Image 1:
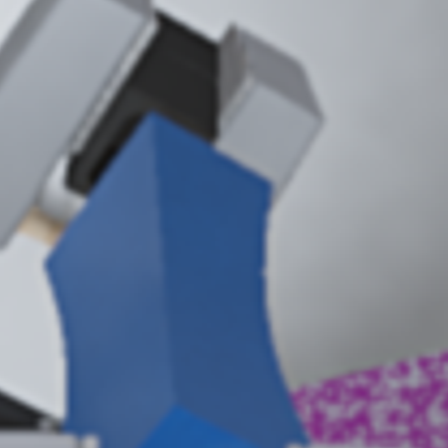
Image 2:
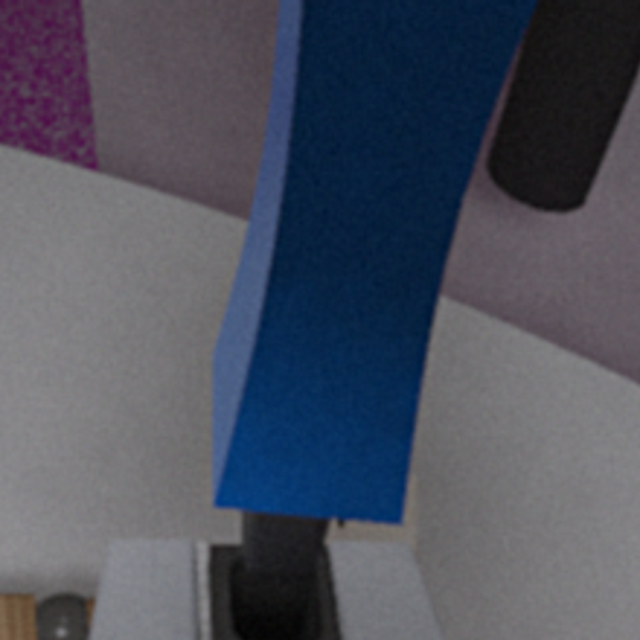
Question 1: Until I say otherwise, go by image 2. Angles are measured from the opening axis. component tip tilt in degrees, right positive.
-4

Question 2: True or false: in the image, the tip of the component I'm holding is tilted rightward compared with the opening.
False

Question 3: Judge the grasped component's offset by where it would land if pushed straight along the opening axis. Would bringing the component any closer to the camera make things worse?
No
